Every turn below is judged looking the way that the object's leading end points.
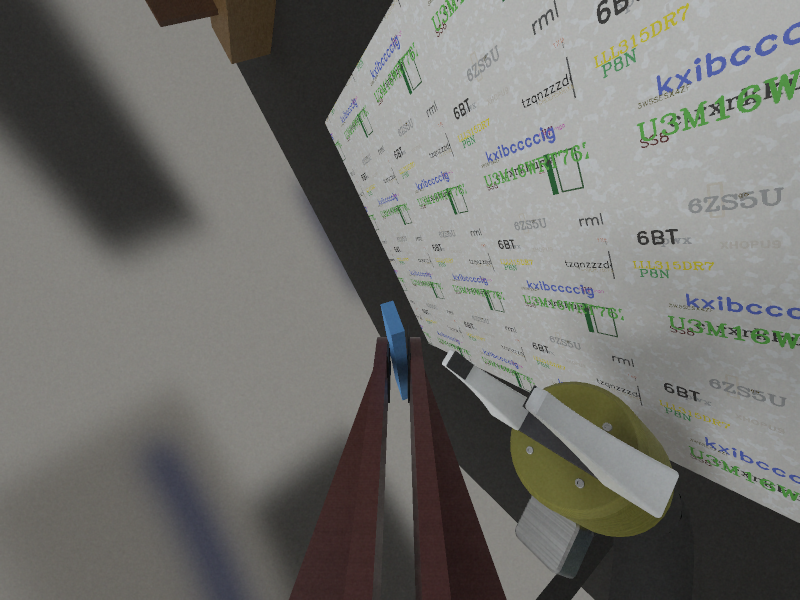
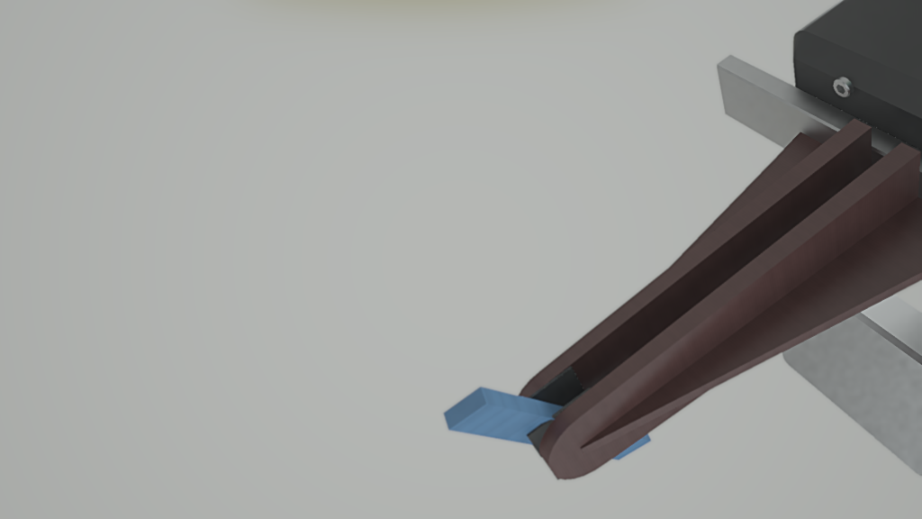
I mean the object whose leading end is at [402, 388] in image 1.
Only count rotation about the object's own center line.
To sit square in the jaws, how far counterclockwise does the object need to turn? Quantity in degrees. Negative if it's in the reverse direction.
-18
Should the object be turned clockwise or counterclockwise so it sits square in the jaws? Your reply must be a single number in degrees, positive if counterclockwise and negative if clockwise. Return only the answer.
-18
